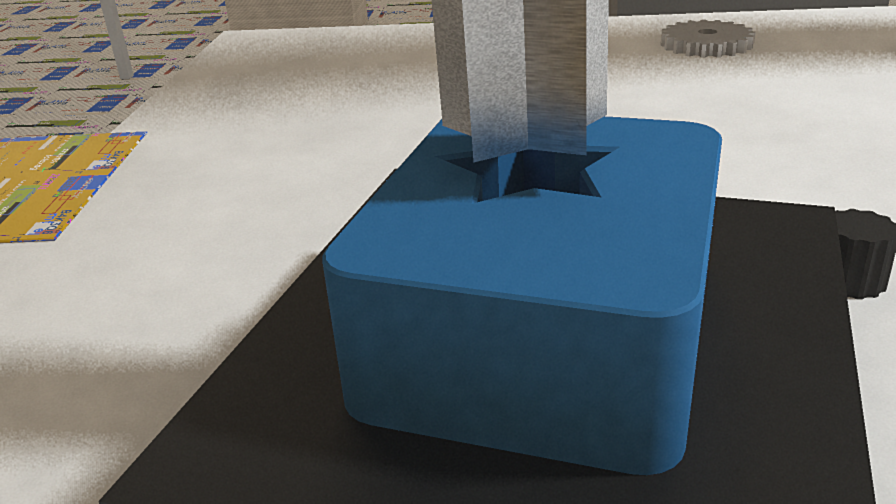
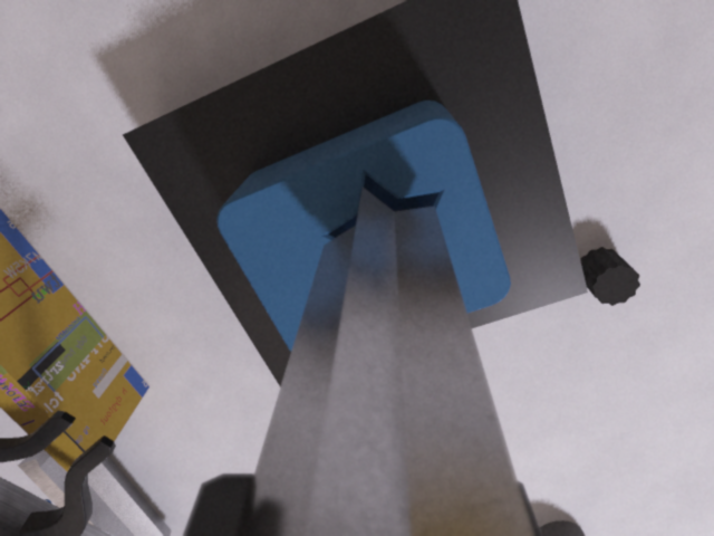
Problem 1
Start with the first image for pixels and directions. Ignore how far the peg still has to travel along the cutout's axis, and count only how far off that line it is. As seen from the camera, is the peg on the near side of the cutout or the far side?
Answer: near
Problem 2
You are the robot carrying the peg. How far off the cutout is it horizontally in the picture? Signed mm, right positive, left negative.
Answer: -0.8 mm
